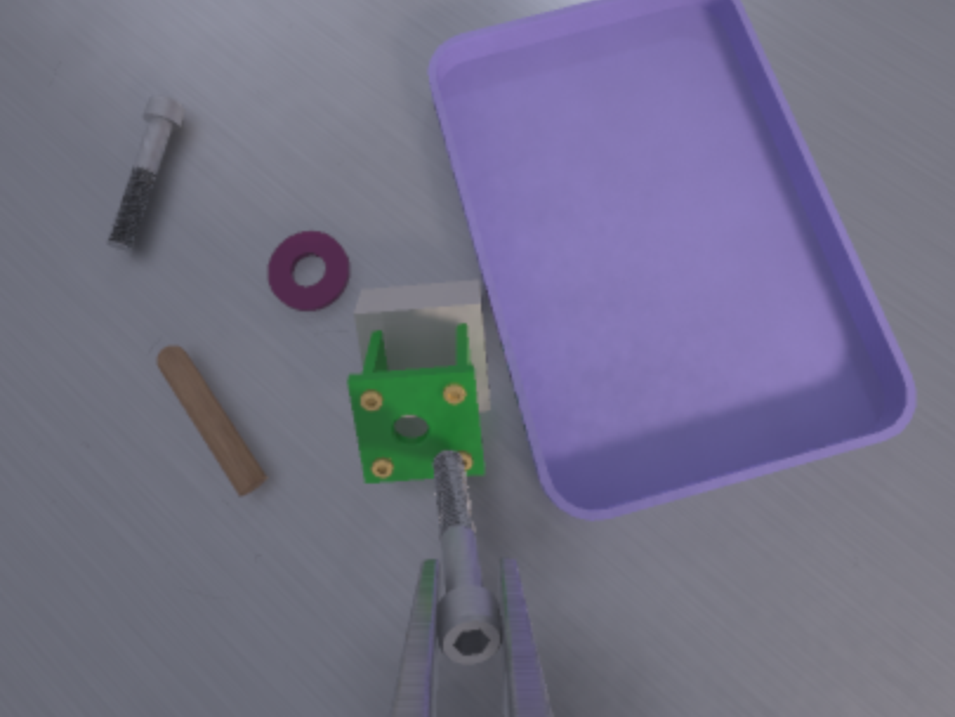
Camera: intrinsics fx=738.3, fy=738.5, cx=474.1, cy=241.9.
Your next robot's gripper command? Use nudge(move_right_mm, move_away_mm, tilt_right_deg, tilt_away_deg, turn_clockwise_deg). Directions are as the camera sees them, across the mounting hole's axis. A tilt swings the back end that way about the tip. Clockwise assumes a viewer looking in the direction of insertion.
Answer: nudge(-10.0, -5.4, -6, 1, 0)

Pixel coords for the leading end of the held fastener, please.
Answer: (448, 462)

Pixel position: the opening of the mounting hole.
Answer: (410, 431)

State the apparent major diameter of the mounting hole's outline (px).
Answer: 35 px

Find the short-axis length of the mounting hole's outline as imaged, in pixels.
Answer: 29 px

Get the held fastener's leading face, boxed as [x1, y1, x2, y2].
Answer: [433, 449, 463, 474]

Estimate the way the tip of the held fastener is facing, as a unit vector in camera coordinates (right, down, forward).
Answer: [-0.12, -0.35, 0.93]

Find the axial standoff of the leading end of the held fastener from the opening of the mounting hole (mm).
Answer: 4.7 mm

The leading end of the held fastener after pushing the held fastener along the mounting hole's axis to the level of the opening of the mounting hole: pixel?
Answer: (448, 450)

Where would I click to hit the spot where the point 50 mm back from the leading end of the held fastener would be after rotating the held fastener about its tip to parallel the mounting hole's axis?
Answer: (442, 631)
